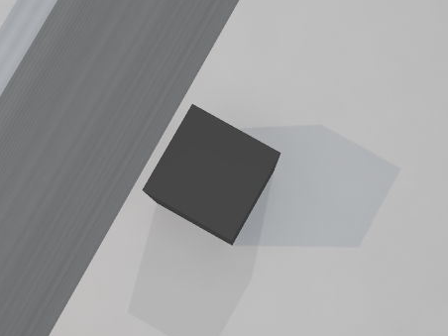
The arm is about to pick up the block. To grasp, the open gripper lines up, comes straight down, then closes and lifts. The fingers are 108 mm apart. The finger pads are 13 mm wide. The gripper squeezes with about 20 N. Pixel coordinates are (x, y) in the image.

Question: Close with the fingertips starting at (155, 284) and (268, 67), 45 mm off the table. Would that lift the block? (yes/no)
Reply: yes
